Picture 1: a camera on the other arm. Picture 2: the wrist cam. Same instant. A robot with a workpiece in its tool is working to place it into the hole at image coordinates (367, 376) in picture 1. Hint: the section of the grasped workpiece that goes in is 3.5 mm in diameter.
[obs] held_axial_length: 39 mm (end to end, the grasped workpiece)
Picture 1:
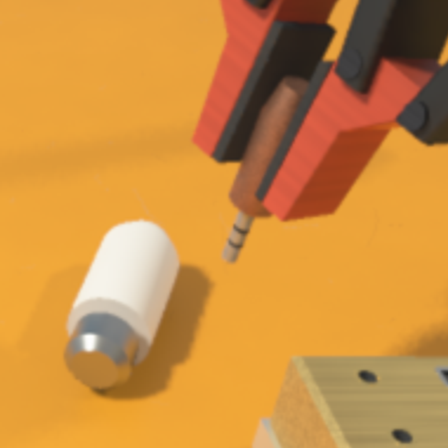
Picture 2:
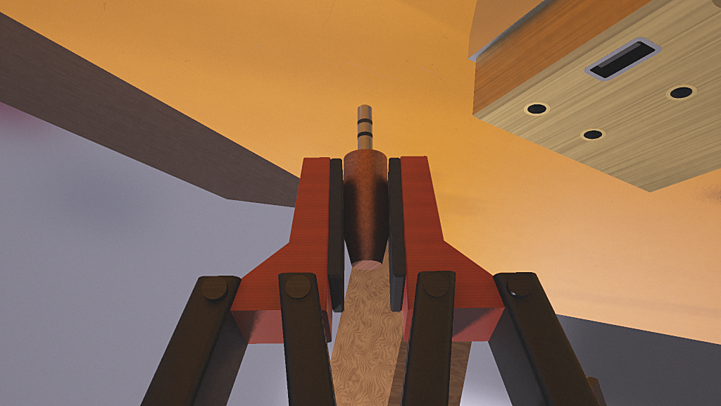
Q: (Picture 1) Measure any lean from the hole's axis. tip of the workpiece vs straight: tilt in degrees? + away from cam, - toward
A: +2.7°

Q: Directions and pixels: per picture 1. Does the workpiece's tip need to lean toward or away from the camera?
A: It needs to lean toward the camera.

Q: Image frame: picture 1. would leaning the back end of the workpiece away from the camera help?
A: yes

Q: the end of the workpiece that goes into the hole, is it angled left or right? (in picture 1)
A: left

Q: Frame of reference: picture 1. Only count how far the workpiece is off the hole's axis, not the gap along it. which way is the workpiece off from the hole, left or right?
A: left

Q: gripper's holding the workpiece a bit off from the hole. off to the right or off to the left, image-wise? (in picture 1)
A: to the left

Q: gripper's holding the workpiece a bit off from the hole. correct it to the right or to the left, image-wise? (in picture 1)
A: to the right

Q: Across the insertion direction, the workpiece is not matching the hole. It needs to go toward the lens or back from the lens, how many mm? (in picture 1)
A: Toward the lens, 20.4 mm.
